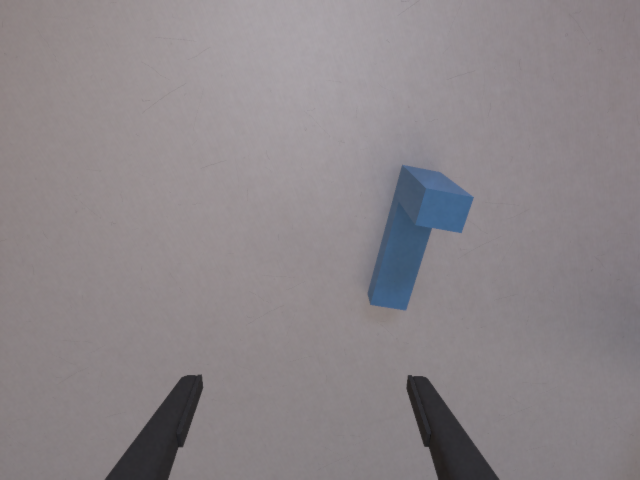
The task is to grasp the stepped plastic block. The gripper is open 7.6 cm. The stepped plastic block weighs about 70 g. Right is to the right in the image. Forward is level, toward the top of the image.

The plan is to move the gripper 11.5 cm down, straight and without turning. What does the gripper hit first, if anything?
Nothing
